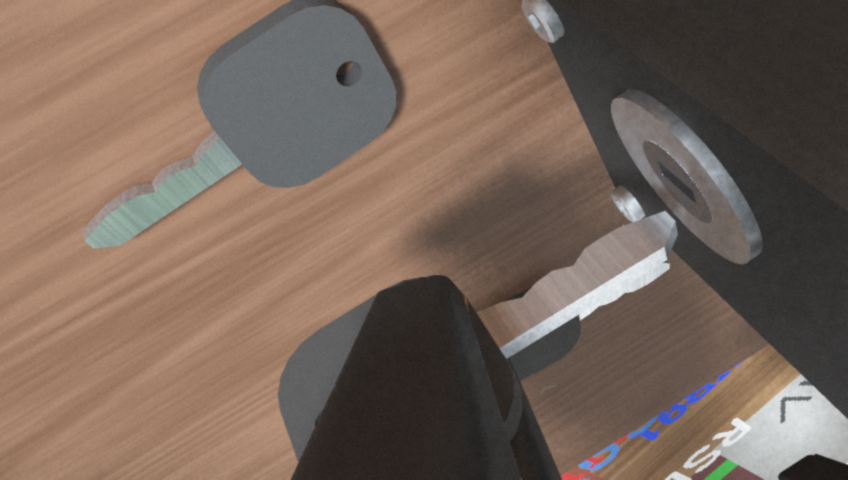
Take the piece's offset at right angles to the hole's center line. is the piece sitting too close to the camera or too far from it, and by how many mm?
too close to the camera, 2.5 mm

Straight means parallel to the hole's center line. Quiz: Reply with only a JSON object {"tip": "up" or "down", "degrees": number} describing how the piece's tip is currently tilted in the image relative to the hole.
{"tip": "down", "degrees": 5.2}

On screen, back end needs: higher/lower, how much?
Lower, 5.2°

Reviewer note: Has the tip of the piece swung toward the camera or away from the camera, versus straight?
The tip has swung 4.6° away from the camera.

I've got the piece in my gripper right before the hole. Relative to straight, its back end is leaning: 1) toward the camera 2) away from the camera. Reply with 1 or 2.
1

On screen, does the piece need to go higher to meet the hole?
Yes
